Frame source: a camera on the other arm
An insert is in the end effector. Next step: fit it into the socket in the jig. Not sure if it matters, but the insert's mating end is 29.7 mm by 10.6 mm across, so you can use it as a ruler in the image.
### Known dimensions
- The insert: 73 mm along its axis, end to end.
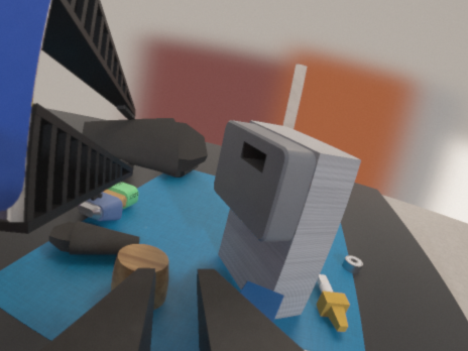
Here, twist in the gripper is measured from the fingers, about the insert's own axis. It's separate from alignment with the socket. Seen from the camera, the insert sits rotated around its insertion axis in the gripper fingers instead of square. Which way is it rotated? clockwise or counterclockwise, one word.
counterclockwise
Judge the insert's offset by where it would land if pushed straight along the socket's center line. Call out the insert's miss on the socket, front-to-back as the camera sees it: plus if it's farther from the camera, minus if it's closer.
+7.6 mm
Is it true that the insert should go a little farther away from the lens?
No
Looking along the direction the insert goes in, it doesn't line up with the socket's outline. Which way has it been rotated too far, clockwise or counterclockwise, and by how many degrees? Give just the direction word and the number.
clockwise 33
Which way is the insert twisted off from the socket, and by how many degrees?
Clockwise, 33°
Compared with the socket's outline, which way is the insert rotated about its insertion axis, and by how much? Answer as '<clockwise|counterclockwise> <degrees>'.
clockwise 33
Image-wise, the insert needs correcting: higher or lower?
Lower
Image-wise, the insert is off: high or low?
High
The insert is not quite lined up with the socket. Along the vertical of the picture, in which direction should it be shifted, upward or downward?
Downward
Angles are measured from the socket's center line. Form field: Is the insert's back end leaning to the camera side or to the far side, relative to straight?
The back end leans 3° to the far side.
